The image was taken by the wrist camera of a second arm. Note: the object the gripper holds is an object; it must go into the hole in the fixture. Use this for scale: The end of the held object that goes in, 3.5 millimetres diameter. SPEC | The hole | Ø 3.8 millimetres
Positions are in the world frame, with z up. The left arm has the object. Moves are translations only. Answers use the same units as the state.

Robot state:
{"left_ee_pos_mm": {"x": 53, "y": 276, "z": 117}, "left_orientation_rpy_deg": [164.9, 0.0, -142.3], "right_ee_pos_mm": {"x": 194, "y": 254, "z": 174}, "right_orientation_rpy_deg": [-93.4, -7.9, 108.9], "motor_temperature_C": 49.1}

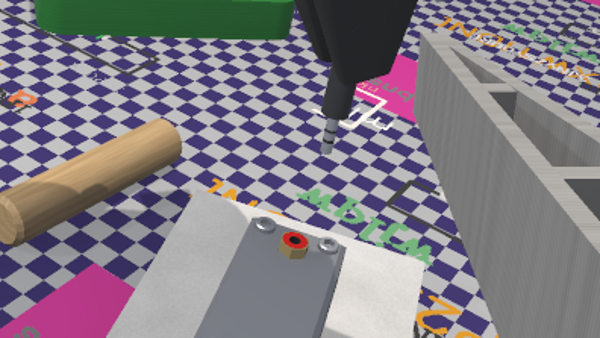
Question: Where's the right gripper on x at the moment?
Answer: 194 mm

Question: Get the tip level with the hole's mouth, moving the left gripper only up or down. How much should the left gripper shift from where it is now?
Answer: {"x": 0, "y": 0, "z": -33}
